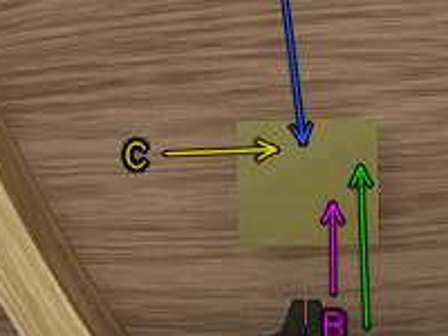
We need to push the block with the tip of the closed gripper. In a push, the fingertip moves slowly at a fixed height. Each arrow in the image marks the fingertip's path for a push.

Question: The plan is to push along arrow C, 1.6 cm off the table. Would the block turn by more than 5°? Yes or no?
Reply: Yes

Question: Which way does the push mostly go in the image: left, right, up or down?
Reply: right
